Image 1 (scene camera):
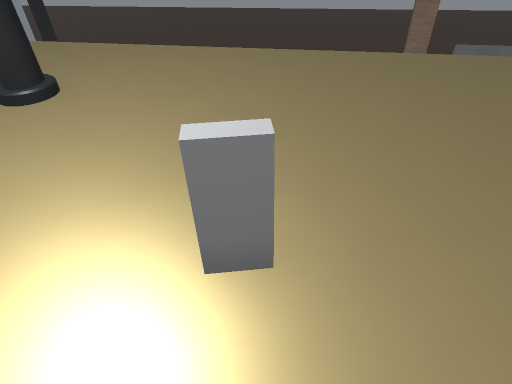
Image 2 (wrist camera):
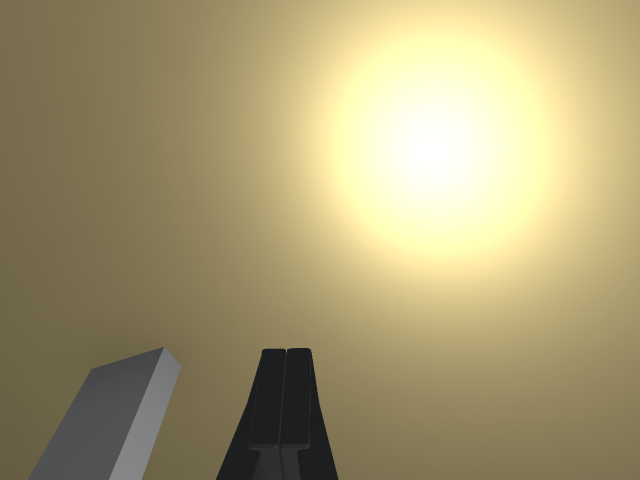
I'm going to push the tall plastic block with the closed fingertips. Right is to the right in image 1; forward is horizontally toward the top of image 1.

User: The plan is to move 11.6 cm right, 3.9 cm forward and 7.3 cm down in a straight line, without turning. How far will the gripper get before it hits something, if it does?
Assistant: All the way
